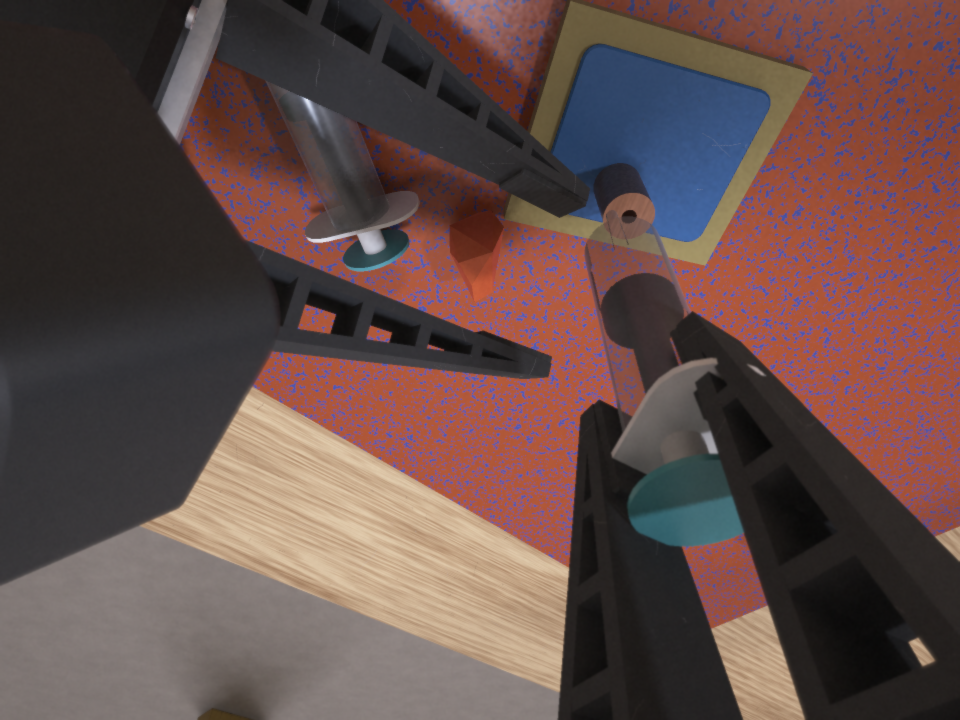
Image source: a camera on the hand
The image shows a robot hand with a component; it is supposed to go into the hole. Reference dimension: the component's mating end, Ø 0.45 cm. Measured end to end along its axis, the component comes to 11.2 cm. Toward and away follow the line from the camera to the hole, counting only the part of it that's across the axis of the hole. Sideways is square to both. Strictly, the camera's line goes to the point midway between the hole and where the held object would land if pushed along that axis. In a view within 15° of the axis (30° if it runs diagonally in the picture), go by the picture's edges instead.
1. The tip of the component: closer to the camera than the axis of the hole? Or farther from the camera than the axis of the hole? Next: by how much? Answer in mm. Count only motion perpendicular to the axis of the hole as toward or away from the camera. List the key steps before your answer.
Tip at (611, 215), hole at (629, 216)
Gap along the axis ≈ 12.2 mm
Pushed straight in, it lands at (605, 197)
Its miss has a component of 26.4 px closer to the camera
Scale that way ≈ 2.59 px/mm
Offset = 26.4 / 2.59 = 10.2 mm
Answer: closer, 10.2 mm
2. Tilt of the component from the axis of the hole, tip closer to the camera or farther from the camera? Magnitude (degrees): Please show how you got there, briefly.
If it were straight, the component would be seen about 30° from end-on
It's seen about 30° from end-on
Its rear end leans 30 - 30 = 0°
Answer: 0°
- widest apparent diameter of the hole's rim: 16 px
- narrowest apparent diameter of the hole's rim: 13 px
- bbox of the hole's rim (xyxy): [621, 209, 636, 223]
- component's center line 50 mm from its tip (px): (640, 308)
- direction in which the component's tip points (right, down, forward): [0.00, -0.65, 0.76]
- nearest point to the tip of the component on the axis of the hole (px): (635, 234)
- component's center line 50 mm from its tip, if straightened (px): (642, 306)
